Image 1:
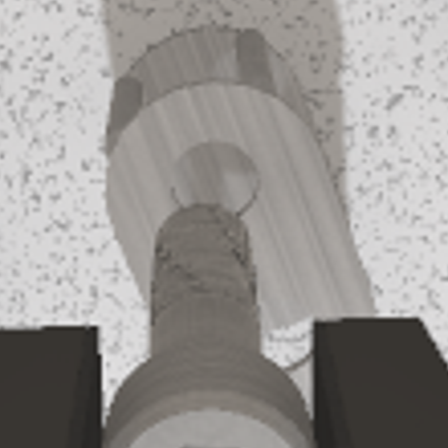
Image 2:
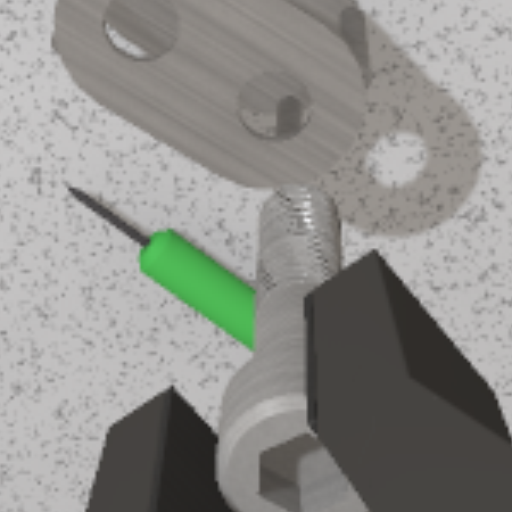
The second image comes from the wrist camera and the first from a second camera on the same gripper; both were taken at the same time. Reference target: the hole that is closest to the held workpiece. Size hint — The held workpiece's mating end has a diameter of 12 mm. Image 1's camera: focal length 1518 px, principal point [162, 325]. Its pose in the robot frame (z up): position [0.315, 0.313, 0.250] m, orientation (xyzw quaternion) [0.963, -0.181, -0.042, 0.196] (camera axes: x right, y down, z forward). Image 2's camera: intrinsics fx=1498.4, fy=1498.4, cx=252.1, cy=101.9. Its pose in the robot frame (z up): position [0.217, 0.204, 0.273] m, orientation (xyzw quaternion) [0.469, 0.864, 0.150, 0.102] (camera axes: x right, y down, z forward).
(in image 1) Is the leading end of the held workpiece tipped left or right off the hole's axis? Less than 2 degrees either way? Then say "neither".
neither
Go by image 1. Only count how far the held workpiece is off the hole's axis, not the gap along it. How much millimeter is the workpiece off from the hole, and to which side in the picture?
2.0 mm to the left
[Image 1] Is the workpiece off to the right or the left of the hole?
It's off to the left.
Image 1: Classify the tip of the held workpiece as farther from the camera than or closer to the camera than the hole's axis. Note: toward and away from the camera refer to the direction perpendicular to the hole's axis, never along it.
Closer
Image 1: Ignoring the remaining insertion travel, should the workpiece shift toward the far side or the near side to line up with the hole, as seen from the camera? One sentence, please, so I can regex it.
It should shift toward the far side.
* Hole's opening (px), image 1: [214, 183]
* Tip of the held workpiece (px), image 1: [202, 248]
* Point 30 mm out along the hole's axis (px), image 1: [219, 255]
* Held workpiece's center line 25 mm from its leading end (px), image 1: [205, 326]
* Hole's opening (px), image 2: [274, 106]
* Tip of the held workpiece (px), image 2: [299, 218]
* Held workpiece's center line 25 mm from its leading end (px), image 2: [300, 302]
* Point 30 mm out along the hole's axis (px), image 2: [270, 178]
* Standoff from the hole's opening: 39.2 mm
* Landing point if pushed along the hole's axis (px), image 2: [300, 118]
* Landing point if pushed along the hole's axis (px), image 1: [198, 154]
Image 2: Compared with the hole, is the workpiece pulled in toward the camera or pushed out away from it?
Pushed out
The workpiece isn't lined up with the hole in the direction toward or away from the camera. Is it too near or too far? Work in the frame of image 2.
Too far
